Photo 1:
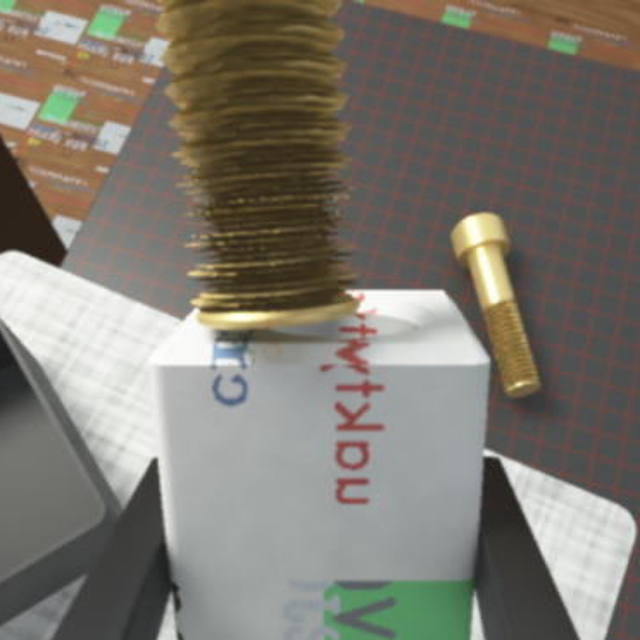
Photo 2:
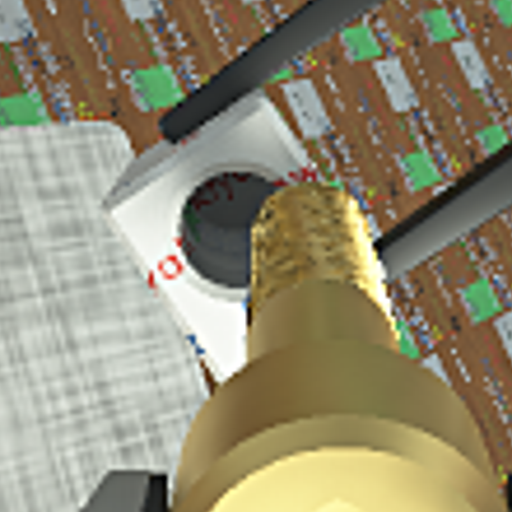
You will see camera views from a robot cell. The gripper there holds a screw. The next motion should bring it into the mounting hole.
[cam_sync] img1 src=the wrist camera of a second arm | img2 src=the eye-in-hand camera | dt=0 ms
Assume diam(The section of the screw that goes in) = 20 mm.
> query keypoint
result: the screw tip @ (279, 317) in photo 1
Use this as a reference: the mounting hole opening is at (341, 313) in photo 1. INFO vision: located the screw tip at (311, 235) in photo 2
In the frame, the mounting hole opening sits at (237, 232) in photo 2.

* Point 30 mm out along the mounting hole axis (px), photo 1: (340, 61)
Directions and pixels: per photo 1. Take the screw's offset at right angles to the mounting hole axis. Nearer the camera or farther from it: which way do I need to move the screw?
Farther from it.
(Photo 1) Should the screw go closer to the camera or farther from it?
Farther
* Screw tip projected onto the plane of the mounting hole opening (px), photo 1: (279, 332)
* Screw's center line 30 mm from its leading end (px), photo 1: (252, 37)
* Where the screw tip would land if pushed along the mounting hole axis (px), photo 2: (310, 233)
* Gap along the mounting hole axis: 0.19 cm
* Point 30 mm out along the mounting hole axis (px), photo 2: (239, 267)
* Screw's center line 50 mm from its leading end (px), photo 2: (320, 346)
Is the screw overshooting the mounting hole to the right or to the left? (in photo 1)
left
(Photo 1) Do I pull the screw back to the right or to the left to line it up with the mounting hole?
right
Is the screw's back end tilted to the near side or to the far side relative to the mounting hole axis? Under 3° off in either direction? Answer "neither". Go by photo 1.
Far side
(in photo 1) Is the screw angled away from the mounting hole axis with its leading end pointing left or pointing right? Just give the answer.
Right
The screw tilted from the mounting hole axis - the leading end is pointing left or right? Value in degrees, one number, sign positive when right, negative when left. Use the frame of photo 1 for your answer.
3.8
